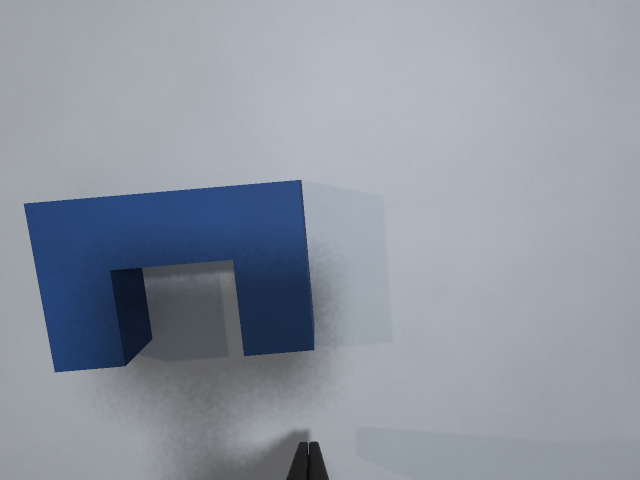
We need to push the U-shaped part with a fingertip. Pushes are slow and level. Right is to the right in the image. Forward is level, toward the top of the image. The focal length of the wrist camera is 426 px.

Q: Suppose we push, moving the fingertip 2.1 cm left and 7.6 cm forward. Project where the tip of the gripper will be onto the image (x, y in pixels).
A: (240, 229)

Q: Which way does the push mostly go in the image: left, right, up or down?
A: up

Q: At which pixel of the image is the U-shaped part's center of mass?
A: (183, 259)

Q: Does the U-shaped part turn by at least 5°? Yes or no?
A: Yes

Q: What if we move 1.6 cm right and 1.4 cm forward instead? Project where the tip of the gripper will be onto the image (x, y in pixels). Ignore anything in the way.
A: (357, 417)

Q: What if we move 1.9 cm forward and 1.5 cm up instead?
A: (308, 431)

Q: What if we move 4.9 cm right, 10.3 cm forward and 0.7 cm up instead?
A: (479, 136)
